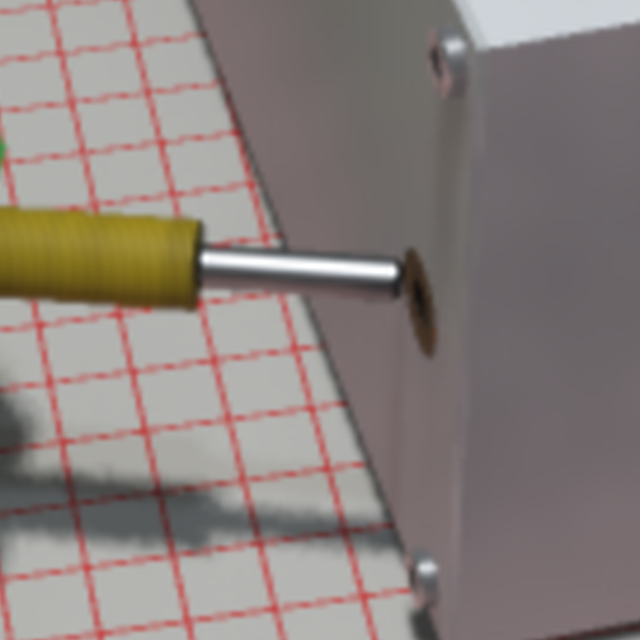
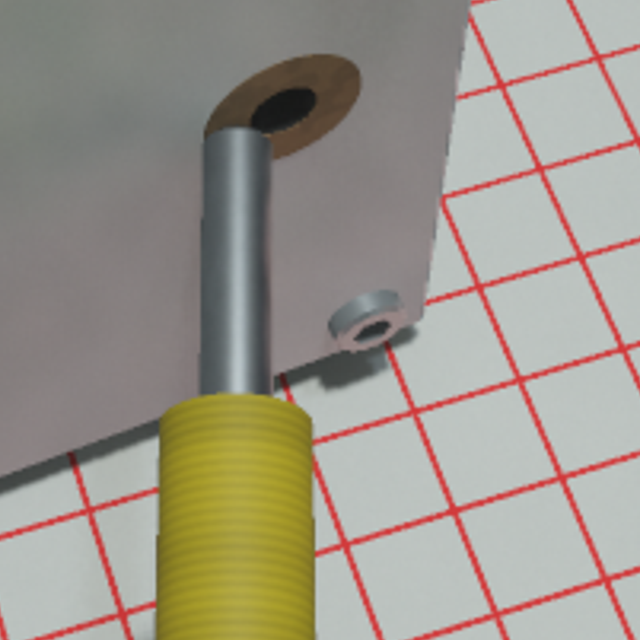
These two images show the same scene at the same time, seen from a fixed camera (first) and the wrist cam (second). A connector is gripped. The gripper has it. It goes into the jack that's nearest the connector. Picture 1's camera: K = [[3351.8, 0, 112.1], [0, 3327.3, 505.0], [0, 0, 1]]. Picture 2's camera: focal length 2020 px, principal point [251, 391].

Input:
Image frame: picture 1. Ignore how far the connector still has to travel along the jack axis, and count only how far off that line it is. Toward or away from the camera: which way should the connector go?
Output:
Toward the camera

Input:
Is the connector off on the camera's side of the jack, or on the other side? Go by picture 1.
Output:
the other side

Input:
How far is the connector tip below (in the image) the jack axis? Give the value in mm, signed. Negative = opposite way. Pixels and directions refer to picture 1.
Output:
-2.2

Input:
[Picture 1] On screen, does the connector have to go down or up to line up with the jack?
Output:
Down

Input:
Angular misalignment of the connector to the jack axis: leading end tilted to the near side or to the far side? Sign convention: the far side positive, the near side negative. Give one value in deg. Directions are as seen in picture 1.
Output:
-17

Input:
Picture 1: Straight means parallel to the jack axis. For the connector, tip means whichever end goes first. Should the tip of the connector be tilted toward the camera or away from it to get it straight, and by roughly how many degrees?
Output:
Away from the camera, 17°

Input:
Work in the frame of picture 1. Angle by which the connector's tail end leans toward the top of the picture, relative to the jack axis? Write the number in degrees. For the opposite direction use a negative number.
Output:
15

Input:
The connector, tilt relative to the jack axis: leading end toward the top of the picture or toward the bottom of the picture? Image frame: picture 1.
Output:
Down
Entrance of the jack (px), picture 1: [420, 302]
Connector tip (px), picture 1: [402, 279]
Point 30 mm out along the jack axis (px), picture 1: [81, 366]
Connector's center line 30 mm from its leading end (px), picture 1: [63, 256]
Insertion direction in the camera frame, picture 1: [0.97, -0.19, 0.12]
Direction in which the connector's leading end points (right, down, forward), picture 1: [0.98, 0.08, -0.16]
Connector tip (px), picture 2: [237, 137]
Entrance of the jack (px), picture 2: [283, 110]
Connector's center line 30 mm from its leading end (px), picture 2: [235, 639]
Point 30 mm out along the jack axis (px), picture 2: [506, 558]
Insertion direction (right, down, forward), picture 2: [-0.38, -0.83, 0.41]
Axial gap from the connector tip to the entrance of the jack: 0.7 mm
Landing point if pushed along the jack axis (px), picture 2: [232, 128]
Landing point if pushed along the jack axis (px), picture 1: [410, 278]

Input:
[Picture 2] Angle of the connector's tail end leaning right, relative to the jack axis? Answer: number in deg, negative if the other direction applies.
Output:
-22

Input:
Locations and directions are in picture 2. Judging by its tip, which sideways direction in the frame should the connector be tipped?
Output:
Left
